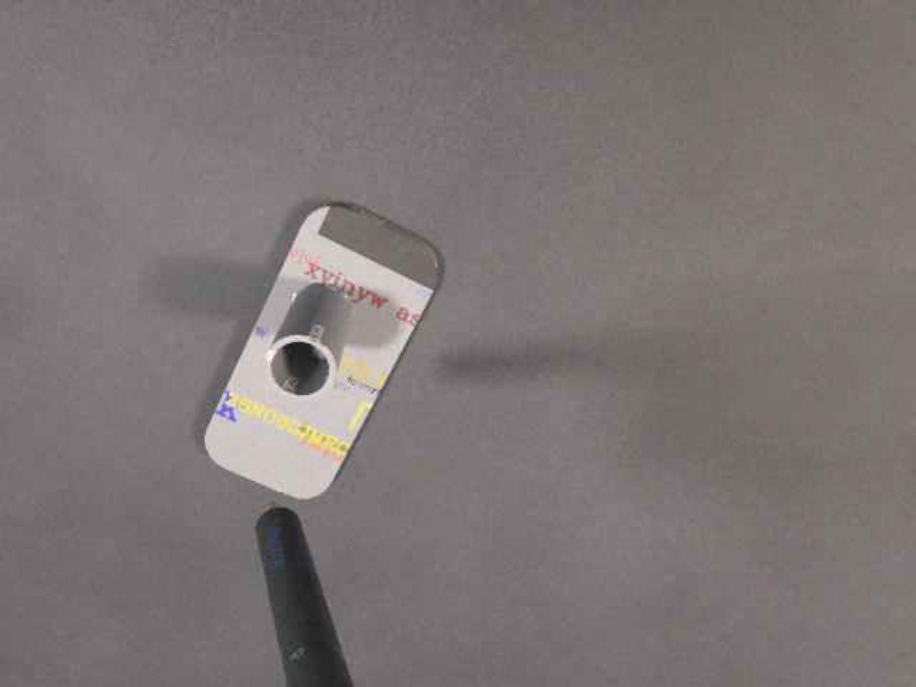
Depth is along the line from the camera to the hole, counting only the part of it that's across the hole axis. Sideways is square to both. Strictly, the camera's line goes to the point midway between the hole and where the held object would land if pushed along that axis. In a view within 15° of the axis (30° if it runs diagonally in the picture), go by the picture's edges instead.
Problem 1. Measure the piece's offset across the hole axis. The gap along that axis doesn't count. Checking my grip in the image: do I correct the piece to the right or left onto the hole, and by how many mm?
Left, 4.3 mm
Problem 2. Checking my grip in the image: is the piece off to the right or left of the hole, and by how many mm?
Right, 4.3 mm
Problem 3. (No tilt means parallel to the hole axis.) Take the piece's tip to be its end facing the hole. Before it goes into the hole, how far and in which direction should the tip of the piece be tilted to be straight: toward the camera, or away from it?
13° toward the camera
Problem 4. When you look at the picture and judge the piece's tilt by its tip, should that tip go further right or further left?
The tip should go further right.
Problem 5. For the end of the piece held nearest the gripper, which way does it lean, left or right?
right
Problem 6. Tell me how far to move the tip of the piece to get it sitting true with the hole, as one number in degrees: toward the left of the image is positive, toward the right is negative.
-13°
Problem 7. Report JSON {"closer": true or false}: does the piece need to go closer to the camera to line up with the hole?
{"closer": true}
